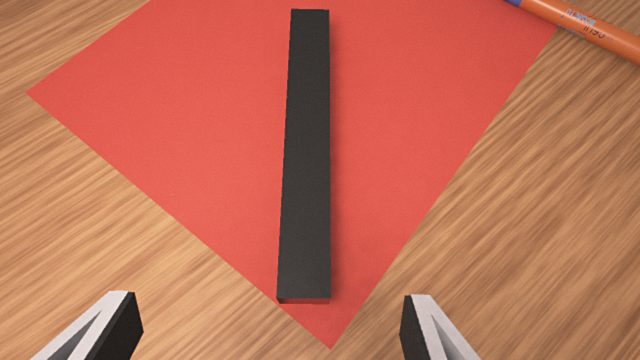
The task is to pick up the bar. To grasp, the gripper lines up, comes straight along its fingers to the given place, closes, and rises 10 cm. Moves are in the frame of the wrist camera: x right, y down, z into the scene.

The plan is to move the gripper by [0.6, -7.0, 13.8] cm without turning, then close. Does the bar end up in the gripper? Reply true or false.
true

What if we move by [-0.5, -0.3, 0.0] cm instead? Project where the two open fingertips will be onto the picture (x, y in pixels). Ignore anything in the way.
[118, 298] and [379, 302]
